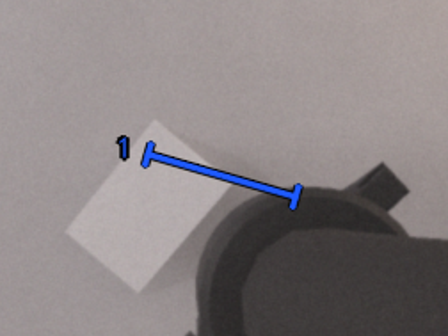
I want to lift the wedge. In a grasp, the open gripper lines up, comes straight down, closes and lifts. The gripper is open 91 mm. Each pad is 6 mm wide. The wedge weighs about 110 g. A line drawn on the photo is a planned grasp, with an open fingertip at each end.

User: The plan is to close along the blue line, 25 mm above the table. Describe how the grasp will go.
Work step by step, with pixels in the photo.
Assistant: Open fingertips: (148, 154) and (295, 196)
Way in: a finger hits the wedge at (148, 149).
Answer: A finger hits the wedge on the way in.
